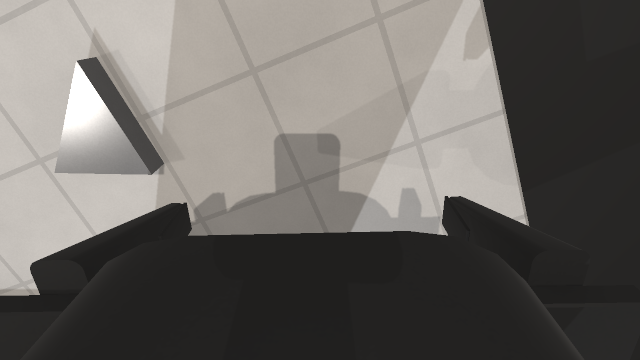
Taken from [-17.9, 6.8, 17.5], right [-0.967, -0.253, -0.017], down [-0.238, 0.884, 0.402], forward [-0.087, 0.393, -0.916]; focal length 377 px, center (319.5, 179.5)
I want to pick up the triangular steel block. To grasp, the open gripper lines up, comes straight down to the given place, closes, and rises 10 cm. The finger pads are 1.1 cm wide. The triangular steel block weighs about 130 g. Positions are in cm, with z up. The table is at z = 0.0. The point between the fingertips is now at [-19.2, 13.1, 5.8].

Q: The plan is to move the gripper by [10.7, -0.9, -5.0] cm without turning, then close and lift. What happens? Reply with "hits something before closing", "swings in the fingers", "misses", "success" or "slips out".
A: success

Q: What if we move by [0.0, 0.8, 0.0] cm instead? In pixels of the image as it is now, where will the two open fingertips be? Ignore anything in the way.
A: [186, 234] and [433, 229]

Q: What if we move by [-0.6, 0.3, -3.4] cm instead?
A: [229, 186] and [432, 181]

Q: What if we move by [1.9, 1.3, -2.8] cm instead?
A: [164, 199] and [371, 194]

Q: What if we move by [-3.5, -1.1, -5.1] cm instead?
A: [301, 161] and [492, 155]

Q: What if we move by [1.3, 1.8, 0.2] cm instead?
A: [146, 251] and [391, 246]

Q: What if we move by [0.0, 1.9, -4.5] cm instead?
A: [216, 203] and [401, 199]

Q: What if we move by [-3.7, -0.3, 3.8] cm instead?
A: [281, 306] and [621, 300]

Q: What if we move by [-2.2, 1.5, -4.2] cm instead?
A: [260, 209] and [448, 204]
